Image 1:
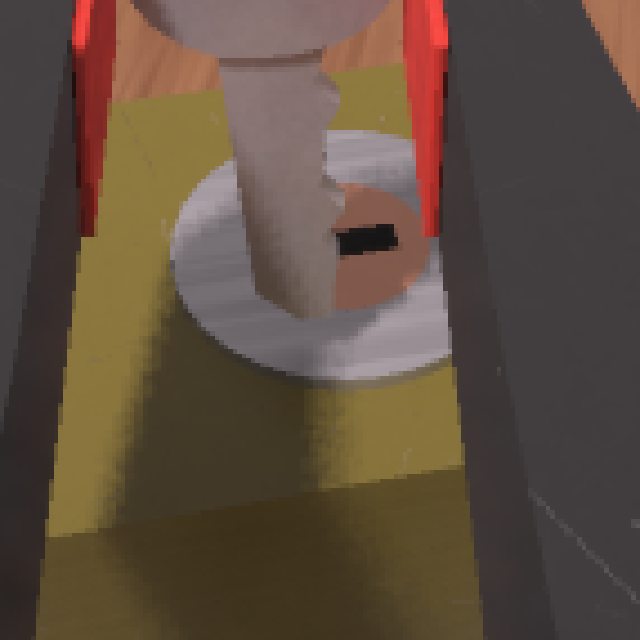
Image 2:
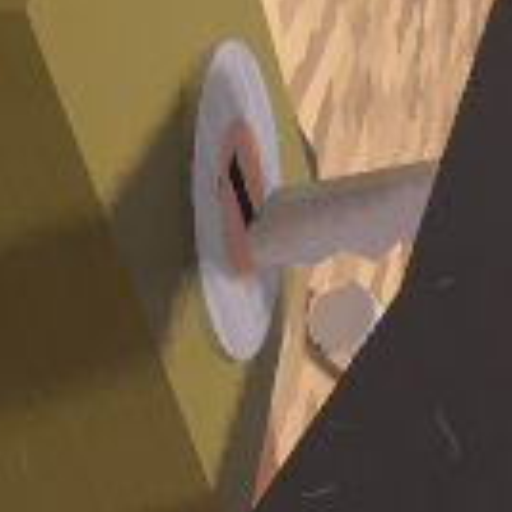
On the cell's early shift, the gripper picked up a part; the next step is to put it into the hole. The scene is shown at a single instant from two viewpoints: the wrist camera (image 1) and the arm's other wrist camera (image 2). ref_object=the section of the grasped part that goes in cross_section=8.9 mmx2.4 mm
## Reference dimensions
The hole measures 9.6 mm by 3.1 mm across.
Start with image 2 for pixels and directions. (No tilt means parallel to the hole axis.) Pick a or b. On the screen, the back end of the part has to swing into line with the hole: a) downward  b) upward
a
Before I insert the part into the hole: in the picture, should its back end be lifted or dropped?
Dropped
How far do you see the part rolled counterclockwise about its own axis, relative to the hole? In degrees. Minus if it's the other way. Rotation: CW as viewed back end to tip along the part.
-10
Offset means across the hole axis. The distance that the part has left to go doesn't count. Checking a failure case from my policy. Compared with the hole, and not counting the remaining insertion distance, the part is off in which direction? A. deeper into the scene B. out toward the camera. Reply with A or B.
B
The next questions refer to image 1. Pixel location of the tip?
(315, 306)
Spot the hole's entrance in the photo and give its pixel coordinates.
(341, 243)
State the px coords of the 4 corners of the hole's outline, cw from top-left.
(283, 239), (392, 222), (401, 248), (290, 265)
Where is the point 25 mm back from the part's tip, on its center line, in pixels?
(277, 42)
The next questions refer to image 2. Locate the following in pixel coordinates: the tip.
(253, 244)
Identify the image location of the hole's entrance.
(242, 196)
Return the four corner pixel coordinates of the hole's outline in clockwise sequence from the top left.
(233, 147), (255, 219), (250, 244), (227, 171)
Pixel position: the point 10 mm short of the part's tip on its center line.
(365, 223)
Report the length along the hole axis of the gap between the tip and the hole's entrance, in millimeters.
4 mm
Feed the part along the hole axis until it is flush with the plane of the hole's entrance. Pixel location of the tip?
(210, 248)
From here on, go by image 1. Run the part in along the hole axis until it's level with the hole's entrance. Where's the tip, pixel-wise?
(316, 342)
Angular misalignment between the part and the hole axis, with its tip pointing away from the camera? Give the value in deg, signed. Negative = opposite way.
-1
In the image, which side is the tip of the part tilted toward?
Right
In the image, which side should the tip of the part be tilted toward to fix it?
Left
